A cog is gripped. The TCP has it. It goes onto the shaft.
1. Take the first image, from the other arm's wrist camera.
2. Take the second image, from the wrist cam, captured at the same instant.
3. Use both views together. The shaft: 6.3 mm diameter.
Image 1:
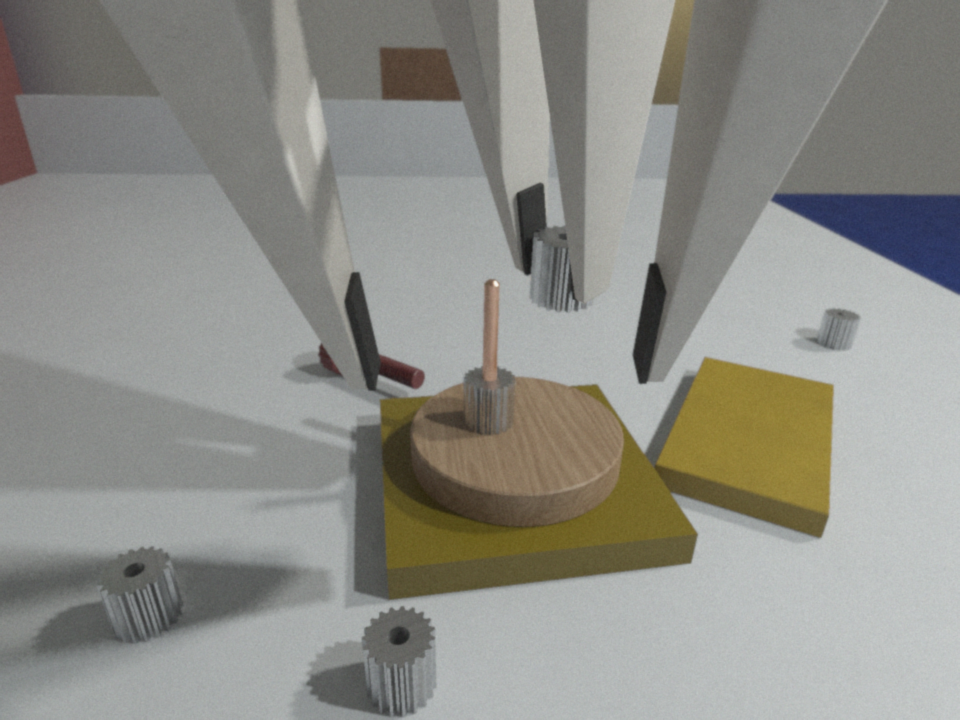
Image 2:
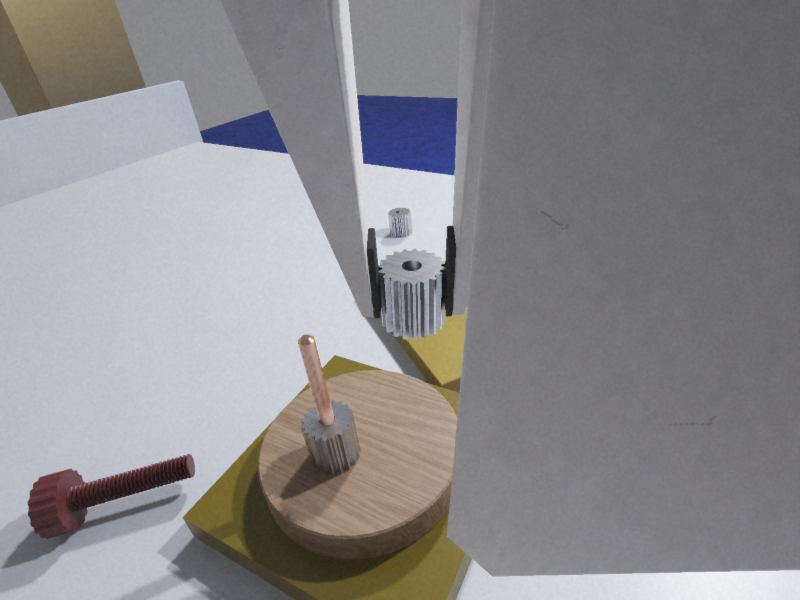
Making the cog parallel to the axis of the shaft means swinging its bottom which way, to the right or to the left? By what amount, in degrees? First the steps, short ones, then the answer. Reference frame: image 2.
Bottom at x=413, y=319
20 mm back along its center line: x=411, y=272
If it were straight, that would be at x=408, y=271
The difference has a component of 3.1 px to the right
At about 2.98 px/mm, that's 3.1 / 2.98 = 1.0 mm
Its rear end leans asin(1.0 / 20) = 3° that way, so its bottom points to the left
Final answer: right, 3°
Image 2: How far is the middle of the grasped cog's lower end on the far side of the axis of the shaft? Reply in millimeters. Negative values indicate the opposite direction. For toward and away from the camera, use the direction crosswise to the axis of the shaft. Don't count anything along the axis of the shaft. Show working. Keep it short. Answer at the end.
Image 2: bottom at x=413, y=319, shaft at x=305, y=337
Image 1: bottom at x=561, y=298, shaft at x=492, y=280
Let g be the gap along the axis, d the offset away from image 2's camera, and s the offset to the right in image 2
s ≈ 39.5 mm
In image 2 it looks -3.9 mm out along the axis: 0.81 g + 0.58 d - 0.08 s = -3.9
In image 1 it looks 24.3 mm across the axis (right is positive): 0.65 d + 0.76 s = 24.3
Solving: g = 5.4 mm, d = -8.8 mm
Final answer: -8.8
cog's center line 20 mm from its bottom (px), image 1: x=566, y=244
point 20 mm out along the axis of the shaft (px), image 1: x=493, y=231
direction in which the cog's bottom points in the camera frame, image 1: [-0.03, 0.86, 0.51]
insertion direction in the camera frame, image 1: [-0.02, 0.89, 0.45]
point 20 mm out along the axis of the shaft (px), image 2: x=293, y=292
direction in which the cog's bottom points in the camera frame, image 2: [0.04, 0.81, 0.58]
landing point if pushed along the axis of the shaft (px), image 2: x=414, y=331
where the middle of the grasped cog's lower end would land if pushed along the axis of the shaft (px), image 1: x=560, y=313
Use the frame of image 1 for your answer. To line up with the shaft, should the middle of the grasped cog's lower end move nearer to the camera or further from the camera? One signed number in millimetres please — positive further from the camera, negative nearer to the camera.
31.1
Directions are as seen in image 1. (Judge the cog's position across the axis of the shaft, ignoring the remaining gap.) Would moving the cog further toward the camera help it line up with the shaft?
No
